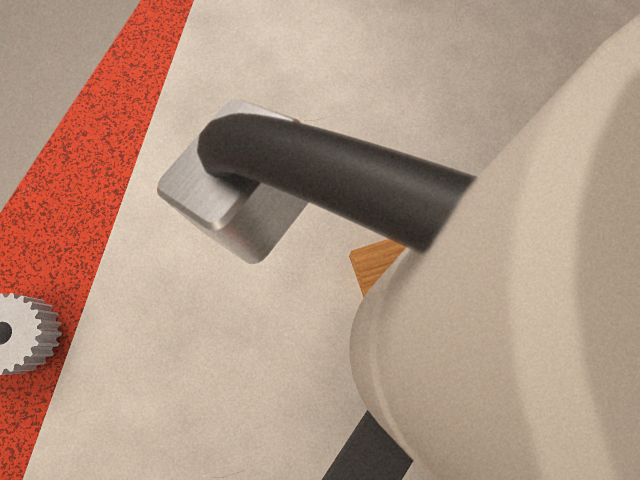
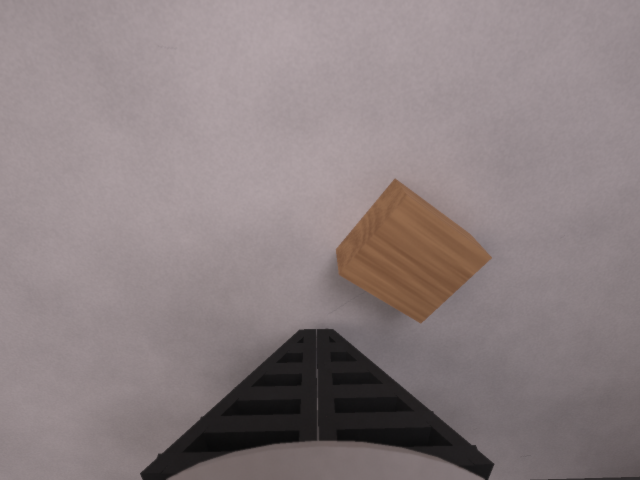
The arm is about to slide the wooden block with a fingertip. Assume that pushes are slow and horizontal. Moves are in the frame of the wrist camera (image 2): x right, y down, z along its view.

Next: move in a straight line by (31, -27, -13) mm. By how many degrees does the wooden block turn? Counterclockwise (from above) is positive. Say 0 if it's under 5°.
36

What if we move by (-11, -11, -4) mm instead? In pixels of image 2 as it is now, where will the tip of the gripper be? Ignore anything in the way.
(279, 314)

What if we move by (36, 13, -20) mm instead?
(464, 426)
